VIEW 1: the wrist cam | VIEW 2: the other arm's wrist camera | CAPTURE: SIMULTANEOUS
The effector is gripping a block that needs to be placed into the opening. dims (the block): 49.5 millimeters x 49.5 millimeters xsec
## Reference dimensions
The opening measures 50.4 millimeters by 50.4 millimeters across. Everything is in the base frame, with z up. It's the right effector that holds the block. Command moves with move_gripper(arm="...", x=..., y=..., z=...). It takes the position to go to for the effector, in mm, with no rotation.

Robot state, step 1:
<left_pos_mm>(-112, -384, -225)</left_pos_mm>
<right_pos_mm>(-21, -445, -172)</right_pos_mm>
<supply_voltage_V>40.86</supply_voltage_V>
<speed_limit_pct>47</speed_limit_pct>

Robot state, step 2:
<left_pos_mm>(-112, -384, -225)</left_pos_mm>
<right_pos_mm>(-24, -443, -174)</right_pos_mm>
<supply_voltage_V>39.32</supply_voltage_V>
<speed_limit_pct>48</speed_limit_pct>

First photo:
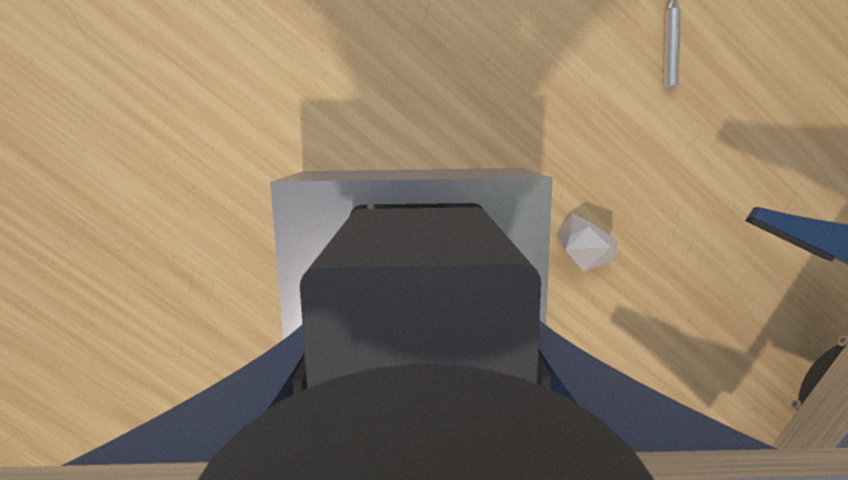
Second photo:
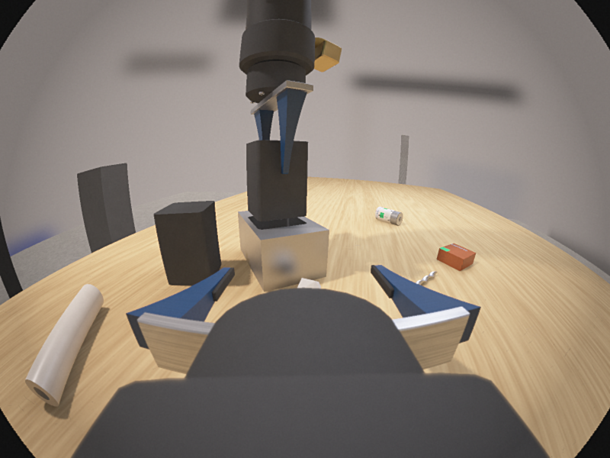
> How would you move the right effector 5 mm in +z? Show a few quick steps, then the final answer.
Now at (-24, -443, -174)
Move by (0, 0, 5)
x: -24 + 0 = -24
y: -443 + 0 = -443
z: -174 + 5 = -169
So: move_gripper(arm="right", x=-24, y=-443, z=-169)

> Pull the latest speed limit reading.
48%
